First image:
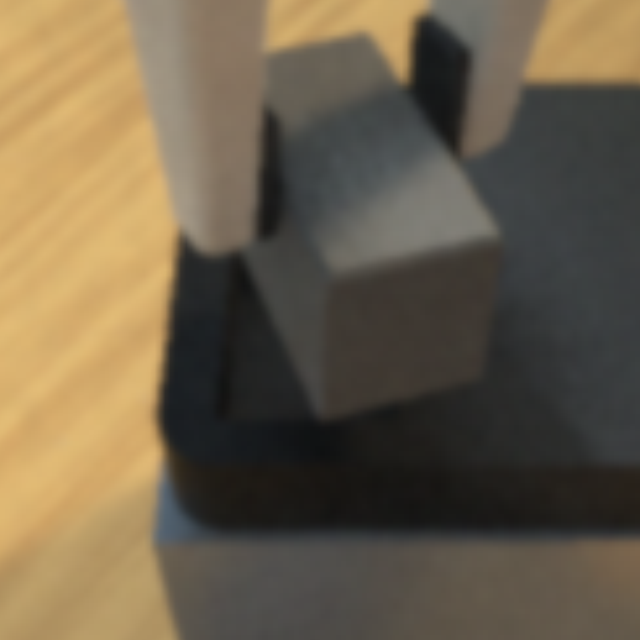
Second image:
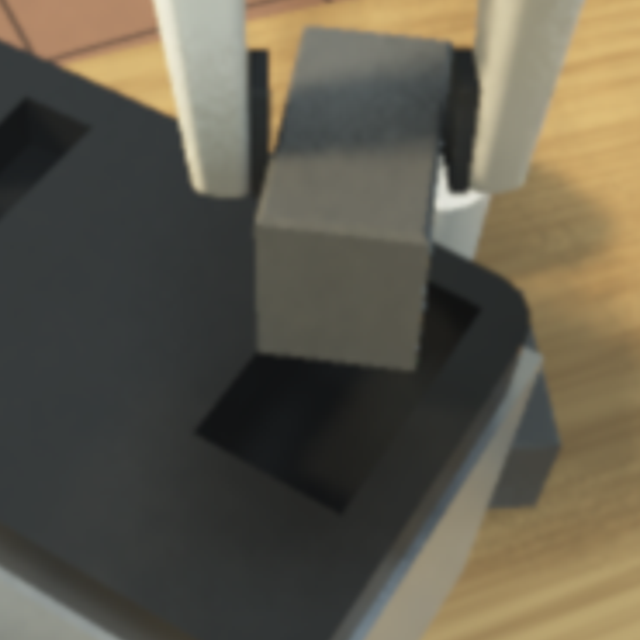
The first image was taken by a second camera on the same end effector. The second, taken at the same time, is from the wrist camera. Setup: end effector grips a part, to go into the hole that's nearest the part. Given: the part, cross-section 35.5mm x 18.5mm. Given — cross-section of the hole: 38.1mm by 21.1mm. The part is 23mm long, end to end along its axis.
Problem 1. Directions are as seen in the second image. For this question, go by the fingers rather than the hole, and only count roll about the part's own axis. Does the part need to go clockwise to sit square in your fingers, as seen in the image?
No

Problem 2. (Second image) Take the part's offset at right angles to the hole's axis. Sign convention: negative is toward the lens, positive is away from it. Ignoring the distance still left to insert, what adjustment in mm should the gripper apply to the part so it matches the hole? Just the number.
-10

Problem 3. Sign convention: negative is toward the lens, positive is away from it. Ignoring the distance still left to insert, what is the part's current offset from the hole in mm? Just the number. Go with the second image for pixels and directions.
10

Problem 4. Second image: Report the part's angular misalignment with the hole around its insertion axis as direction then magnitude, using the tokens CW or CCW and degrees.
CCW 22.0

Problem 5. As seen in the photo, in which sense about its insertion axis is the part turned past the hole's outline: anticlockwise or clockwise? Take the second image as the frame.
anticlockwise

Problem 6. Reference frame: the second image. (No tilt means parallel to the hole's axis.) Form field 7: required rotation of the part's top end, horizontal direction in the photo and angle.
Right, 4.4°

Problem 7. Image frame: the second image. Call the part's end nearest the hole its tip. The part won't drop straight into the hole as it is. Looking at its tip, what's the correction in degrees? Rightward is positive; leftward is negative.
-4.4°

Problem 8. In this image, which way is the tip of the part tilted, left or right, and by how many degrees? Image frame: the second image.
Right, 4.4 degrees

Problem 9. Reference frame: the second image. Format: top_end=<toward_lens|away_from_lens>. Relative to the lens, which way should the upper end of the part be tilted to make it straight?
top_end=toward_lens

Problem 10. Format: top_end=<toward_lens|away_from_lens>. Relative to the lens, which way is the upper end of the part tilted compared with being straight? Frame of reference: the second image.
top_end=away_from_lens
